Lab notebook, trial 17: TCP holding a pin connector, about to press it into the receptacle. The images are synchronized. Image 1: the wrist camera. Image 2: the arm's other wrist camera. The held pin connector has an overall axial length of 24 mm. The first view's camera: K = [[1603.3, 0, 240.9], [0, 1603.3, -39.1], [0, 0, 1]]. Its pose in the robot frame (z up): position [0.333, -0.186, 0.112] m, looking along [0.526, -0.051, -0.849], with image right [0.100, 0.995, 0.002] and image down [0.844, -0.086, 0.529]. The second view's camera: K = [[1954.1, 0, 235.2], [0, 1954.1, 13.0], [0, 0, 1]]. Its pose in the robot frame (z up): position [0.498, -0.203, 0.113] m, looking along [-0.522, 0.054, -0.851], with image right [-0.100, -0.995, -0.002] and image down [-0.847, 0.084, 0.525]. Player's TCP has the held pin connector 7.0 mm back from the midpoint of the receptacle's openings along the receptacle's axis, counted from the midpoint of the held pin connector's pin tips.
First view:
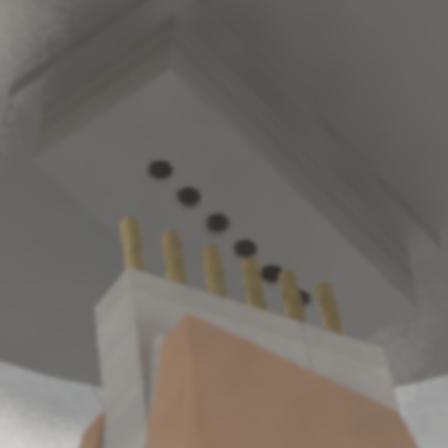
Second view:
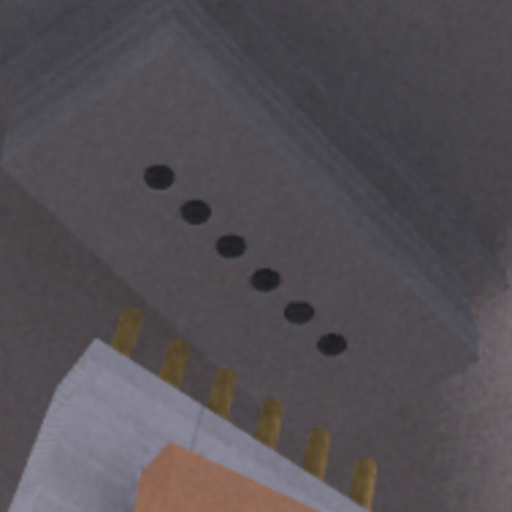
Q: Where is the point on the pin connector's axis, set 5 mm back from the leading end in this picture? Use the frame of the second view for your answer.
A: [237, 442]
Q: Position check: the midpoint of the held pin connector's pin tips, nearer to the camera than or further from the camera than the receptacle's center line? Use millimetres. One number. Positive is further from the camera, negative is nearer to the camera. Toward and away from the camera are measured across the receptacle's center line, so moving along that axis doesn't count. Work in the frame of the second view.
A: 4.3
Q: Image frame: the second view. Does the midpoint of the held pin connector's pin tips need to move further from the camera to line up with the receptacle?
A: no
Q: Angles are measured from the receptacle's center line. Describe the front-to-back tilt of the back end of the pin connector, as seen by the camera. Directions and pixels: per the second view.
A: Leaning toward the camera
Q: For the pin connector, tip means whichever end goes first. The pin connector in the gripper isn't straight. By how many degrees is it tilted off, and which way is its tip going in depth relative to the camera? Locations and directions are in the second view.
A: 6.3°, tip away from the camera
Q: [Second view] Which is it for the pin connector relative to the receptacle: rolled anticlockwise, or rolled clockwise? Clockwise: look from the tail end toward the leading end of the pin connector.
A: anticlockwise
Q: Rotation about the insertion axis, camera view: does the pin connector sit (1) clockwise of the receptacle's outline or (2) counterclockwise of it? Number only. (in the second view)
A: 2
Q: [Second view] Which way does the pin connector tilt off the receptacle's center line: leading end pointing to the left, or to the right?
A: right
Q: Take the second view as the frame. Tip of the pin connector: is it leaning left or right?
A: Right.
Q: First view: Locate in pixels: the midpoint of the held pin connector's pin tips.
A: [229, 256]
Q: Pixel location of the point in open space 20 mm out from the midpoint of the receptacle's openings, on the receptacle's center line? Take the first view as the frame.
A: [230, 432]
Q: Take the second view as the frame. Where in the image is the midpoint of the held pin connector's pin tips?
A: [249, 392]
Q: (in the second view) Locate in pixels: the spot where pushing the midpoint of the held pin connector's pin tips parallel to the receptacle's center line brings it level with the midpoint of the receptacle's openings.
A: [249, 318]
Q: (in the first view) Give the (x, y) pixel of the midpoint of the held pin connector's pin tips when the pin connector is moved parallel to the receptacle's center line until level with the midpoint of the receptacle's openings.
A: [230, 195]
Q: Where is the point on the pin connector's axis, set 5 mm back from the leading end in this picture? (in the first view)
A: [239, 308]
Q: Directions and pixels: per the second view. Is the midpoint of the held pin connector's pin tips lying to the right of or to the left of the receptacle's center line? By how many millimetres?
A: 0.0 mm
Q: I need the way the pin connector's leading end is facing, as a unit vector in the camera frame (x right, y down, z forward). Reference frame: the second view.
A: [0.15, -0.43, 0.89]
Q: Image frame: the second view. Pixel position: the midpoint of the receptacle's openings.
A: [248, 265]
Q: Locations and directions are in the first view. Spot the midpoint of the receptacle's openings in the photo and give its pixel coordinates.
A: [231, 237]
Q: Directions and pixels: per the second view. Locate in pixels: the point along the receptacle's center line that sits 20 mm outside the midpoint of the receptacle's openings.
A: [249, 496]
